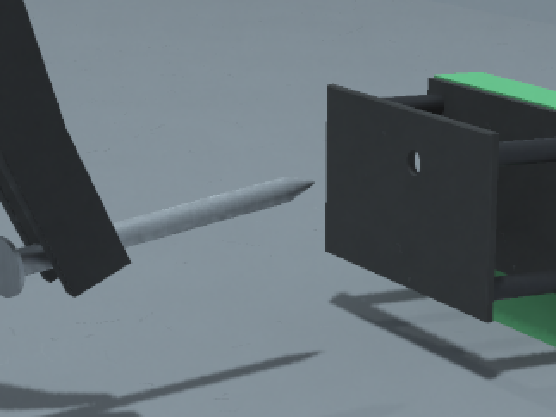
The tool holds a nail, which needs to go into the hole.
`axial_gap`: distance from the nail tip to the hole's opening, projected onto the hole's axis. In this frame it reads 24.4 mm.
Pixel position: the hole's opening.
[413, 162]

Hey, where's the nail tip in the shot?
[313, 182]

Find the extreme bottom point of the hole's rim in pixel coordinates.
[414, 175]

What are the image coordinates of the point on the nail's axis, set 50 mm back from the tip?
[123, 234]

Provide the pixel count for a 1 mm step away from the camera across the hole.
2.3

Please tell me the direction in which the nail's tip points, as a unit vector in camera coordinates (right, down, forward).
[0.71, -0.26, 0.66]

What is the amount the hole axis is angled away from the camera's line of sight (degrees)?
60°

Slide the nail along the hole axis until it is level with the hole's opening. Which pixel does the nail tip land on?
[413, 173]

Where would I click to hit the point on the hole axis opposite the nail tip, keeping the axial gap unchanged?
[313, 171]

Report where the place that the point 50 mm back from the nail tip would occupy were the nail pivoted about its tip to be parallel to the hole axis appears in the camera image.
[89, 202]

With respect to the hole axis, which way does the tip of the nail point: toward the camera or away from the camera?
away

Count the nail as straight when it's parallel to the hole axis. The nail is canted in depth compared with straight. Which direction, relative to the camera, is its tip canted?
Away from the camera

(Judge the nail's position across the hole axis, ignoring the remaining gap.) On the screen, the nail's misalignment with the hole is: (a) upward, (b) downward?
(b) downward

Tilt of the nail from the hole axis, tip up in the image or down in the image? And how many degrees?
up, 8°

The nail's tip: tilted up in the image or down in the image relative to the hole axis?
up
